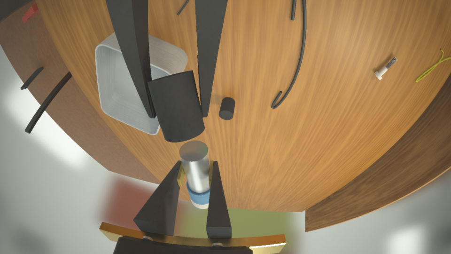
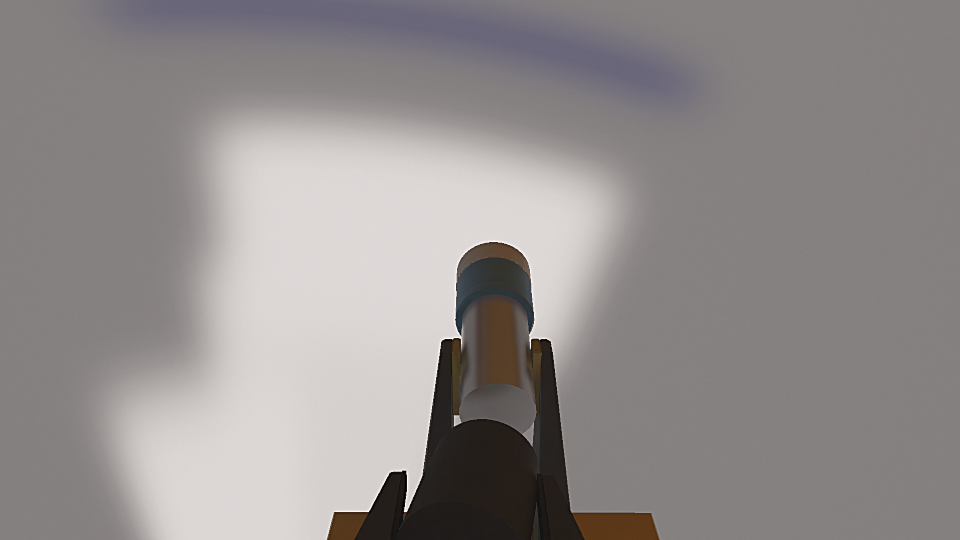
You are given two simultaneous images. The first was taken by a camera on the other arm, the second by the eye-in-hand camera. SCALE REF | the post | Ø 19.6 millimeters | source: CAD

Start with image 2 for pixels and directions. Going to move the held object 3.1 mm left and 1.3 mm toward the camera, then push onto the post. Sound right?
Not yet. That move goes the wrong way. Swing the held object's tail end 9° right and 16° away from the camera, pivoting on its leading end. Move the held object 3.1 mm right and 1.3 mm toward the camera. Then slide it straight on.
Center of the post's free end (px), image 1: [193, 150]
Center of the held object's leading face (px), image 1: [184, 132]
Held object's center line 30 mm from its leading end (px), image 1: [171, 83]
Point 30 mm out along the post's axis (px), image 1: [186, 112]
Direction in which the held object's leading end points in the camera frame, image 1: [0.17, 0.91, 0.38]
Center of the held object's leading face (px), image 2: [486, 466]
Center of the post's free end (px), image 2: [497, 412]
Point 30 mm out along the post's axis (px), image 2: [500, 508]
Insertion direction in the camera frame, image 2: [0.00, -0.53, 0.85]
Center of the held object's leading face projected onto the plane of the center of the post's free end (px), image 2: [485, 416]
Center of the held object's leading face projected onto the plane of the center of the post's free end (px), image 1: [188, 151]
